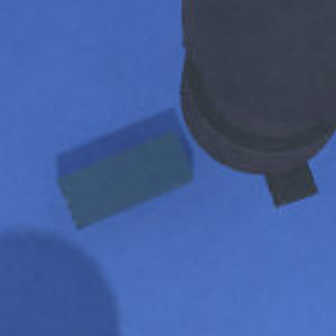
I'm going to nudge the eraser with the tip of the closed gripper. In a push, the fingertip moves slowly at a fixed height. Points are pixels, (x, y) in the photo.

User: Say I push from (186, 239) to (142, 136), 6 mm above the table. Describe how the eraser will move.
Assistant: It slides, and turns counterclockwise by about 50° (seen from above).
